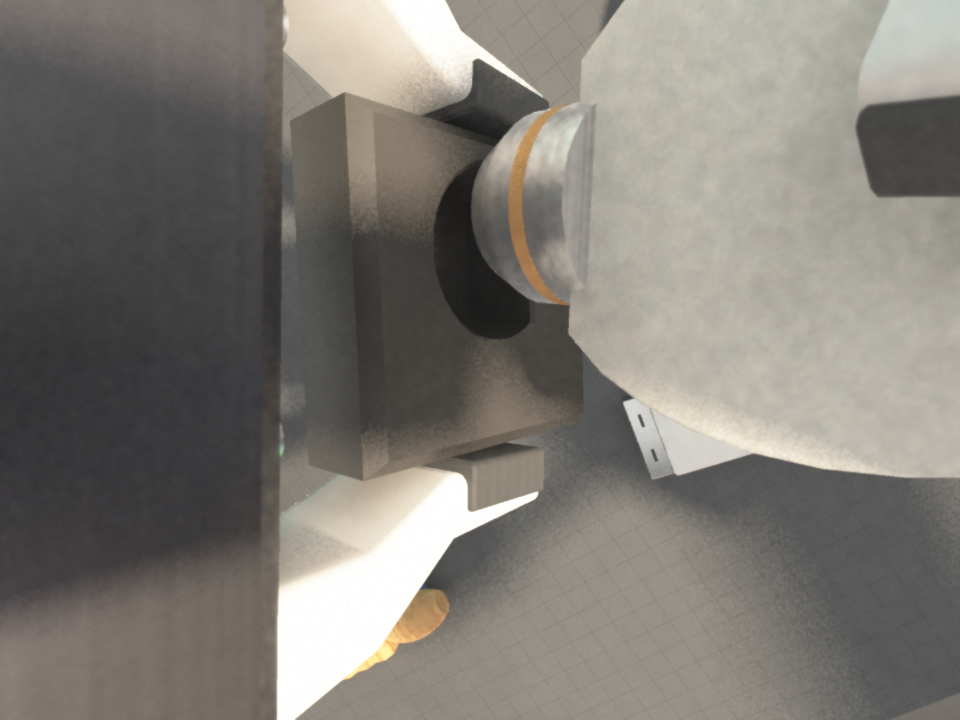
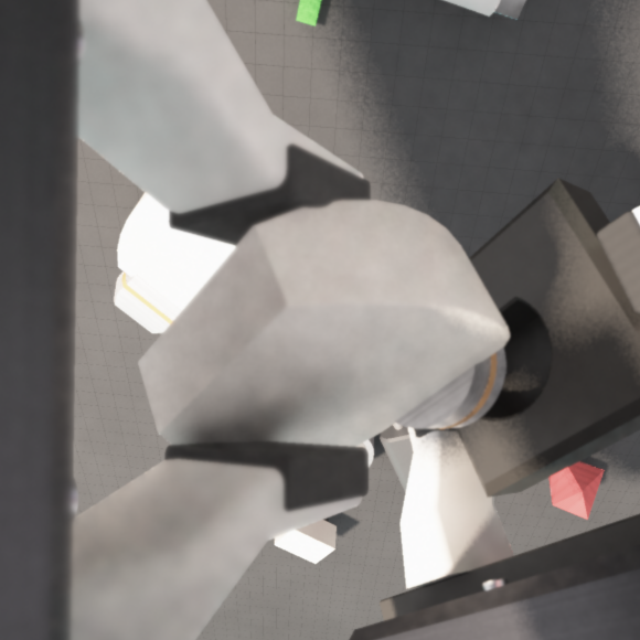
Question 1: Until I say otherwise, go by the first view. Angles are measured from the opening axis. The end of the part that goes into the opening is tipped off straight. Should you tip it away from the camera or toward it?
toward

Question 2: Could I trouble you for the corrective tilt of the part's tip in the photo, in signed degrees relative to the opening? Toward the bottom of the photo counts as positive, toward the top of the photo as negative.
+5°

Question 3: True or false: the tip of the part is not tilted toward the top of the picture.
False

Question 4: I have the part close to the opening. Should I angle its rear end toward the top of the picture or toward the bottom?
Top

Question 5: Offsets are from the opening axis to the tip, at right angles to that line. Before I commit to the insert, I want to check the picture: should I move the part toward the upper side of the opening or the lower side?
Move it toward the lower side in the picture.

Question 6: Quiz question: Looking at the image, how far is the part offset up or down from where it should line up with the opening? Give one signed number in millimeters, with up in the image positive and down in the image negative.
+5.6 mm

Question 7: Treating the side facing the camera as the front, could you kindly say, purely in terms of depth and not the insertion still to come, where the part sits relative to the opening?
Behind it

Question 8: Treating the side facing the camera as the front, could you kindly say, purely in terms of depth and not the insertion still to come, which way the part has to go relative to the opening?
Toward the front

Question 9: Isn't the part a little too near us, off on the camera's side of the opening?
No
